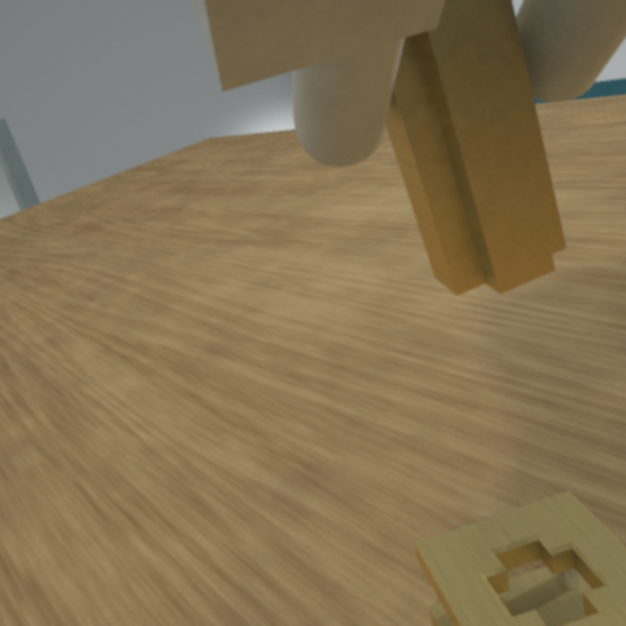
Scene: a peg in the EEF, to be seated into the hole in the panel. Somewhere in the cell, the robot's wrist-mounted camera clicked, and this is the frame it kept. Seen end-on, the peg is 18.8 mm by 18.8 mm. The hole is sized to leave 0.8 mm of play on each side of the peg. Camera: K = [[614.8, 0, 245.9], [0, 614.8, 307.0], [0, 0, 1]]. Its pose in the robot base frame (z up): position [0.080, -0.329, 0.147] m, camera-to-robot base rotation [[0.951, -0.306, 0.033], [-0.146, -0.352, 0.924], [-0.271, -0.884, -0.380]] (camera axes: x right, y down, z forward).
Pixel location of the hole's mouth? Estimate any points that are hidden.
(542, 578)
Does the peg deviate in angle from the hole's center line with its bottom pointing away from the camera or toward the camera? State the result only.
Away
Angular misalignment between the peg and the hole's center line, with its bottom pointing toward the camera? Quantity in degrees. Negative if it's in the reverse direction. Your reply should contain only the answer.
-3
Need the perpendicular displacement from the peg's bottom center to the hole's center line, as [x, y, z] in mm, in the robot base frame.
[1.1, -0.2, 0.0]
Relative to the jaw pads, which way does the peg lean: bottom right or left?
Right
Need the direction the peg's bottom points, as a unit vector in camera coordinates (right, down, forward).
[0.39, 0.84, 0.38]
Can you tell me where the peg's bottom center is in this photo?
(497, 263)
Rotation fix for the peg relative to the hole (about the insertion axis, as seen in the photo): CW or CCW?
CCW
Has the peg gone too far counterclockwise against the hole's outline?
No
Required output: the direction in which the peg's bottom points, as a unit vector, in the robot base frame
[0.13, 0.00, -0.99]
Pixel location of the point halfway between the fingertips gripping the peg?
(440, 98)
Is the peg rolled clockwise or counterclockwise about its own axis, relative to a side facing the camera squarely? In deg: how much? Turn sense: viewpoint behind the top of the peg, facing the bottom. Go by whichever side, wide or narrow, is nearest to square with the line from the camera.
Counterclockwise, 21 deg
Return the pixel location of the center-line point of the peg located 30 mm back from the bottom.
(450, 88)
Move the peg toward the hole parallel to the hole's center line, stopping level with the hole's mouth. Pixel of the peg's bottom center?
(537, 579)
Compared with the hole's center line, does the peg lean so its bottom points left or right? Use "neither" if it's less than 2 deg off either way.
Right
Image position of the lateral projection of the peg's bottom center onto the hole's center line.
(504, 262)
